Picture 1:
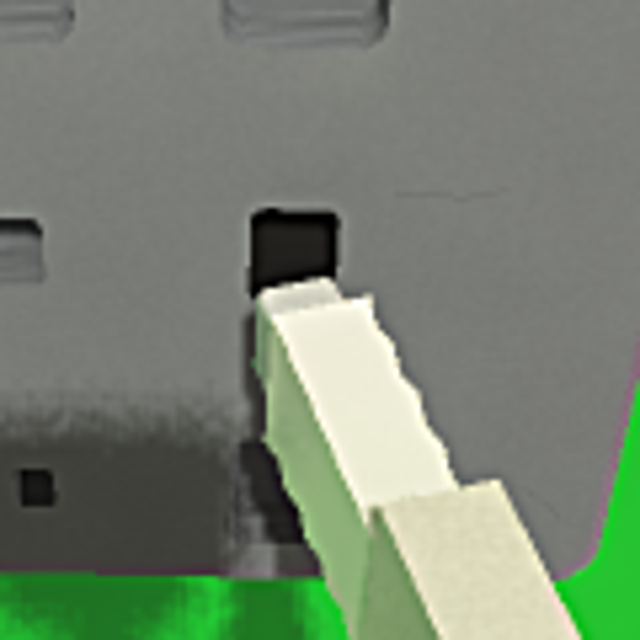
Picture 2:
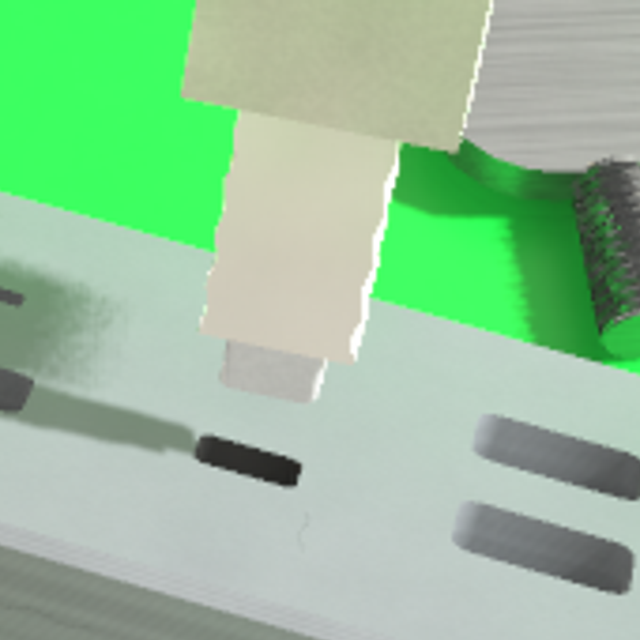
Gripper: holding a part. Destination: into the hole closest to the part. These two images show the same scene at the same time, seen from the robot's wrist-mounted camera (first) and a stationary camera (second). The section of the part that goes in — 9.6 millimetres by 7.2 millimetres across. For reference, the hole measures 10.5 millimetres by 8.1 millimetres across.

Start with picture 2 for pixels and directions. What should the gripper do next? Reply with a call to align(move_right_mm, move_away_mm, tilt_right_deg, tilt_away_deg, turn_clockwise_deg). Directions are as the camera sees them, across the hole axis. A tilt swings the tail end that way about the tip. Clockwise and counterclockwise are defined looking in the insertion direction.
align(0.2, -0.1, 5, 18, 0)
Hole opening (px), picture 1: (293, 257)
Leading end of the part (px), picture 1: (292, 322)
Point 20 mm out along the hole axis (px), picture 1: (294, 402)
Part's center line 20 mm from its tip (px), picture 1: (367, 486)
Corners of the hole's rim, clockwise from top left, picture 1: (250, 208), (341, 210), (334, 304), (248, 303)
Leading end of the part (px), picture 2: (272, 375)
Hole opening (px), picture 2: (248, 460)
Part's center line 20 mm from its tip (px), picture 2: (305, 207)
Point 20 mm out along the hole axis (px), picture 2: (305, 272)
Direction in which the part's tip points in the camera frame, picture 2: [-0.04, 0.67, 0.74]
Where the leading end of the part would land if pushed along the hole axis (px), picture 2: (246, 460)
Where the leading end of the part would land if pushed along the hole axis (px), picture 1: (292, 259)

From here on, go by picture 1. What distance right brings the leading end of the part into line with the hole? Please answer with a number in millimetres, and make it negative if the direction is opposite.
0.1

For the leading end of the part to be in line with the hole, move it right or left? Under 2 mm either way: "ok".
ok

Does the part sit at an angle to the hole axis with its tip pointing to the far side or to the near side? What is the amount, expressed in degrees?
Near side, 6 deg
